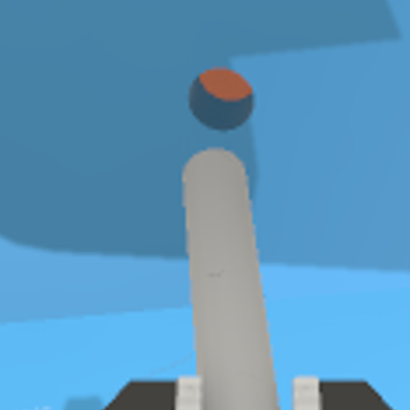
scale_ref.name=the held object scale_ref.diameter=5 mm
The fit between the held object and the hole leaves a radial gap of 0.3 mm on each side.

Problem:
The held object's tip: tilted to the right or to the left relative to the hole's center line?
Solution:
left

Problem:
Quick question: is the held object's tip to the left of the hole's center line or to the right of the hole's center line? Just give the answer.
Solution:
right

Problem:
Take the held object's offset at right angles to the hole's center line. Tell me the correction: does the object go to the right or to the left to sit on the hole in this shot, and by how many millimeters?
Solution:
To the left, 1.0 millimeters

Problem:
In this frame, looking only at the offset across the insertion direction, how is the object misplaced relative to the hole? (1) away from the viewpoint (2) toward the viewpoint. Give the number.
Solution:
1

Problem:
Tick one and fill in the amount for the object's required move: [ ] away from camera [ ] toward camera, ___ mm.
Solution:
Toward camera, 2.1 mm
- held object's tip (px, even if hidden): [213, 173]
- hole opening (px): [221, 99]
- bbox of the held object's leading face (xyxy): [190, 152, 237, 194]
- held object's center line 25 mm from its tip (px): [233, 349]
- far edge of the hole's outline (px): [213, 129]
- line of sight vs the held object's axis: 28°
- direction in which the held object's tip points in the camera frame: [-0.07, -0.60, 0.79]
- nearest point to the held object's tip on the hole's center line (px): [208, 147]
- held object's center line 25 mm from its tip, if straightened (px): [169, 342]
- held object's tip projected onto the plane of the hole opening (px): [226, 125]
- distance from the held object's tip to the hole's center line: 2.3 mm
